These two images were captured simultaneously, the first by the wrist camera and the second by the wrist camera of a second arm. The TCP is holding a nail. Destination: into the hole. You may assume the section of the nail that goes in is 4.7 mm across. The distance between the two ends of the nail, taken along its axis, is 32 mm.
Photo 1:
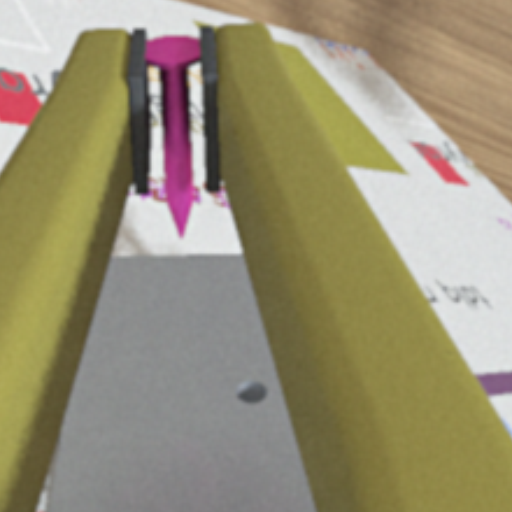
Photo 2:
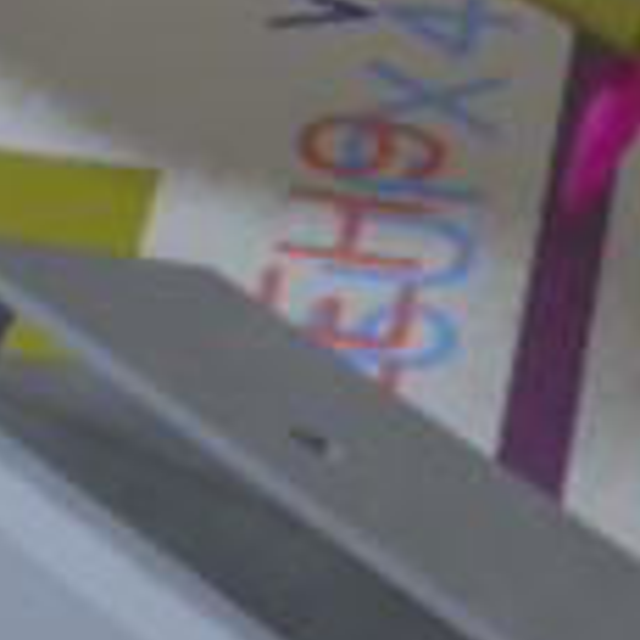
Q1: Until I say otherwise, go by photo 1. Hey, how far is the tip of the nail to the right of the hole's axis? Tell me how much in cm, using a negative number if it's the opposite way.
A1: -1.01
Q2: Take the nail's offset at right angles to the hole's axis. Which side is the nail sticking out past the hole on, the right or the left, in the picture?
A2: left
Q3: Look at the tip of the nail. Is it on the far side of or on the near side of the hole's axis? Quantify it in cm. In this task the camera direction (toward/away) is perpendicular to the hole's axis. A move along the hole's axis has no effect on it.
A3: far side, 0.47 cm
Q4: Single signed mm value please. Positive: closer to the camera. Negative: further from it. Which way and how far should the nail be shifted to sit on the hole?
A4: 4.7
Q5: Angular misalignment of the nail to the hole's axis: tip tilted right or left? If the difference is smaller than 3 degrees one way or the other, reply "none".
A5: none
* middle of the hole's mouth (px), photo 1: [251, 392]
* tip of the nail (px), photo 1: [181, 237]
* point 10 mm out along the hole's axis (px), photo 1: [250, 338]
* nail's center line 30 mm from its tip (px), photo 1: [173, 61]
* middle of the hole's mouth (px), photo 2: [316, 443]
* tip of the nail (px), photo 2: [565, 209]
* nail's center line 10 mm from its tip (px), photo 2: [624, 99]
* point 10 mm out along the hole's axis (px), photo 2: [372, 337]
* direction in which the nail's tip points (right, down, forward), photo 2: [-0.40, 0.84, 0.36]
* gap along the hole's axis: 2.53 cm
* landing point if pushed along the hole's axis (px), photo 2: [421, 477]
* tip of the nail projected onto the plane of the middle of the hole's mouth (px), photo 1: [187, 373]
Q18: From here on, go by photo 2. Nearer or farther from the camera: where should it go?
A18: nearer
